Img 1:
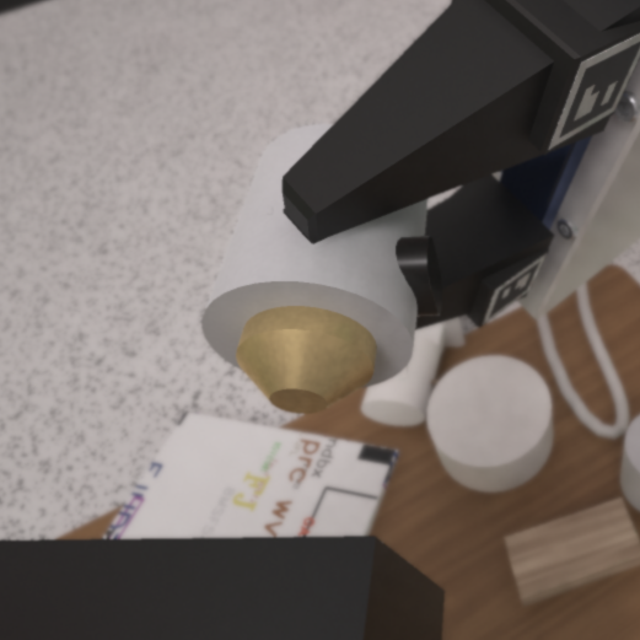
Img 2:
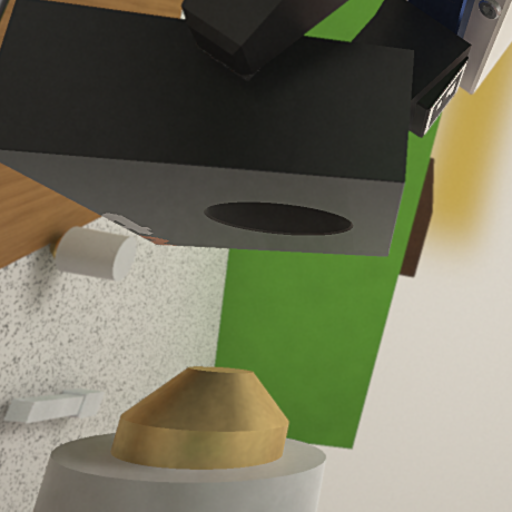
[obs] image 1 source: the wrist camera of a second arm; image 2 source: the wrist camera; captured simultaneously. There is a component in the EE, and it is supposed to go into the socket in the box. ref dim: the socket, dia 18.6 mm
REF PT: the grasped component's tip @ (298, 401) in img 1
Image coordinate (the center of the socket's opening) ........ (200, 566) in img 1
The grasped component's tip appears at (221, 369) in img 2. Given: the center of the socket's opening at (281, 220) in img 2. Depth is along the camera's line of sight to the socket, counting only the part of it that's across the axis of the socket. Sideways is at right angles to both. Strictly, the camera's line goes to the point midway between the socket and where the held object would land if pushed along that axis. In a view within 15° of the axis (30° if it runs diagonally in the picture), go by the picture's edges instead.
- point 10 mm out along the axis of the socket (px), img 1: (226, 469)
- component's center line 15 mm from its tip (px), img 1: (319, 306)
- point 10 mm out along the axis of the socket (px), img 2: (272, 294)
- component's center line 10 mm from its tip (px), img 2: (199, 462)
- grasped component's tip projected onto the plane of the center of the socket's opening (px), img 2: (246, 209)
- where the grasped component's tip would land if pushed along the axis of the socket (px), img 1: (262, 570)

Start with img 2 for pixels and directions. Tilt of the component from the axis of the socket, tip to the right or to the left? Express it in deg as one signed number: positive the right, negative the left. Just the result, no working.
4.6

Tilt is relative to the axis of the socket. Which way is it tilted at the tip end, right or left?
right

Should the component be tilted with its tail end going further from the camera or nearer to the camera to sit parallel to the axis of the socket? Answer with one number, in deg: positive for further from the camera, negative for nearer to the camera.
-2.8

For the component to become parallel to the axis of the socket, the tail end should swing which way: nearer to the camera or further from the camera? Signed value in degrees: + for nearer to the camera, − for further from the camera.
2.8

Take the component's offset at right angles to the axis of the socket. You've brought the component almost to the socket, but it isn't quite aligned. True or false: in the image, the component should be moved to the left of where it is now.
False

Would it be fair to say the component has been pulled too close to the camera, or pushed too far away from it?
pulled

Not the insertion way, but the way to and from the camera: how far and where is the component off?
4.3 mm too close to the camera
